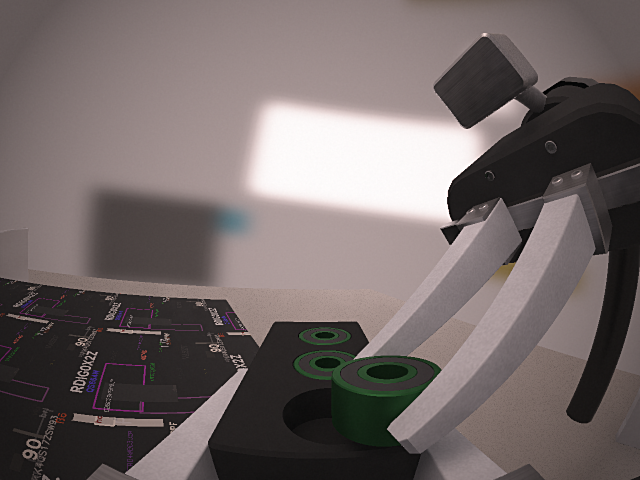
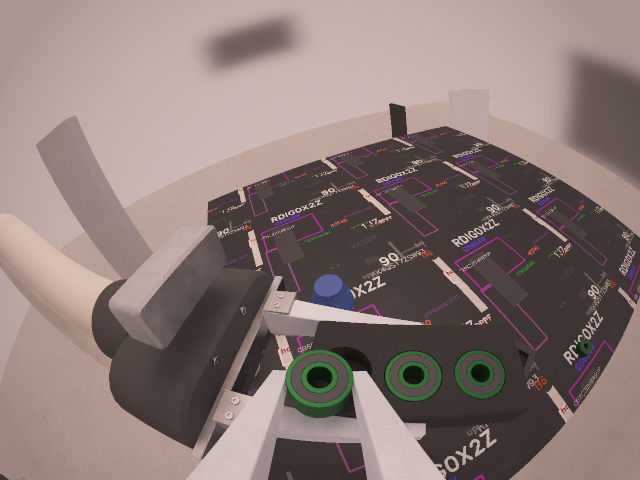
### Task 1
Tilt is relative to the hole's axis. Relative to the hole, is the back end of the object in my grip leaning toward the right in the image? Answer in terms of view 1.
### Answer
No
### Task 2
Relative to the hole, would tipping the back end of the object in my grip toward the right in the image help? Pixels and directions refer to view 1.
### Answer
Yes
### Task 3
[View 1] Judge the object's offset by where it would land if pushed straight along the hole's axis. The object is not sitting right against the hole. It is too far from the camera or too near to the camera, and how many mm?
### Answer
Too near to the camera, by 5.2 mm.
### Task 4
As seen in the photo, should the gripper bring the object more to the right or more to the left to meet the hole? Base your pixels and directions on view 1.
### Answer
It should bring it more to the left.
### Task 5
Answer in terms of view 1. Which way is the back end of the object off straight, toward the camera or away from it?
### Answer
Away from the camera, by 7°.
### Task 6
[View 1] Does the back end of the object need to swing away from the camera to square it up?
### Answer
No
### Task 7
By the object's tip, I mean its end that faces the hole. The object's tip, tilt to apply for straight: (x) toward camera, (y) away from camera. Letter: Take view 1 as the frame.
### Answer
y
